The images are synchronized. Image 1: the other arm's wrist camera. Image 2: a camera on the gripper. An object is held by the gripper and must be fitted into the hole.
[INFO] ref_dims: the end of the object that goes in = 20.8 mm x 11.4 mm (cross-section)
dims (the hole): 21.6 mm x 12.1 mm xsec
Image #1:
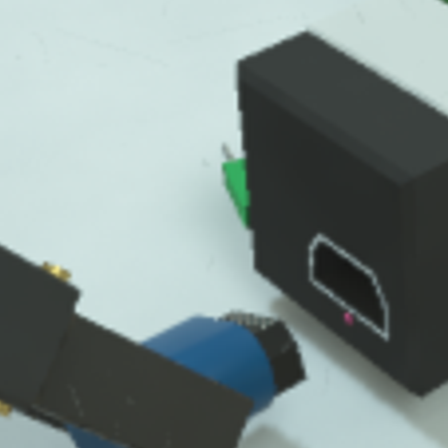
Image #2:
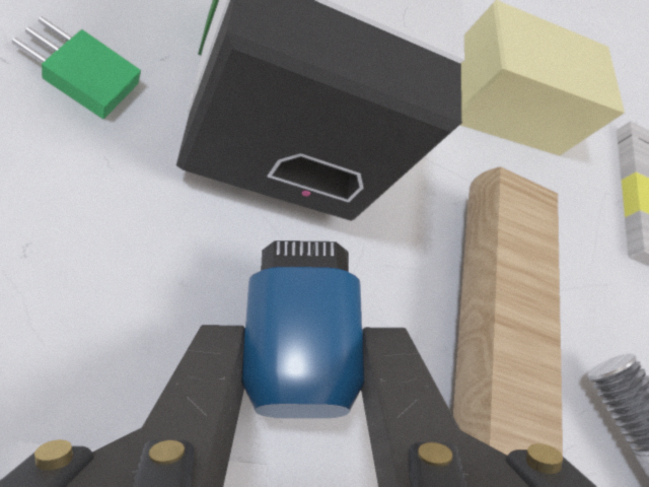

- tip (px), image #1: (266, 342)
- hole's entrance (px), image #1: (347, 281)
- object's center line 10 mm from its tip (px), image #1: (223, 365)
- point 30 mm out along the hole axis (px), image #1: (216, 353)
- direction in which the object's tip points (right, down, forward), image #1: [0.71, -0.33, 0.62]
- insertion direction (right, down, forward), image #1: [0.76, -0.38, 0.53]
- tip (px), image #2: (305, 251)
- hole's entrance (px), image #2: (319, 177)
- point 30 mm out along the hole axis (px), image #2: (306, 288)
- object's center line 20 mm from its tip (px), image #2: (303, 330)
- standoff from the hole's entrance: 19.4 mm
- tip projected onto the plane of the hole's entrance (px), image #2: (313, 183)
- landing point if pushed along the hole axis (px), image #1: (348, 297)
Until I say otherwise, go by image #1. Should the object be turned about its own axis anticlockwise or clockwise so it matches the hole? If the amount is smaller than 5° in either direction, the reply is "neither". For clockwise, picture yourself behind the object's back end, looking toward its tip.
clockwise
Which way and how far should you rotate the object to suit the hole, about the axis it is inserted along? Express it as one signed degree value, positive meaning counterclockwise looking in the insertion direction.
-22°
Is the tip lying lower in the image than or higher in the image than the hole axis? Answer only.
lower
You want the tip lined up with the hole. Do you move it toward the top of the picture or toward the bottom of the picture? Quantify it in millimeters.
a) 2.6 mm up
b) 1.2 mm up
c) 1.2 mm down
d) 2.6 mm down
a
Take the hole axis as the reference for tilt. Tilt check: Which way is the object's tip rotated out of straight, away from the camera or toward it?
The tip is rotated 6° away from the camera.
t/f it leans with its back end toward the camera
true
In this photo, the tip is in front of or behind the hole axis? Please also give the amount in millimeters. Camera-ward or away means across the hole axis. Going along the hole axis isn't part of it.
2.7 mm behind
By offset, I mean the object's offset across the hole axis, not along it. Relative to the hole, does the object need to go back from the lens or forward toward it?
Forward toward the lens, 2.7 mm.
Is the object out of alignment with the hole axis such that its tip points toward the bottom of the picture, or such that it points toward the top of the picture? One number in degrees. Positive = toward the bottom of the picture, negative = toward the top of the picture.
1
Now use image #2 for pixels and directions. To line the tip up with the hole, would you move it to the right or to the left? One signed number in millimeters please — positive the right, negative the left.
1.3
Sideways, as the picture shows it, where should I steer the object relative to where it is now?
Further right
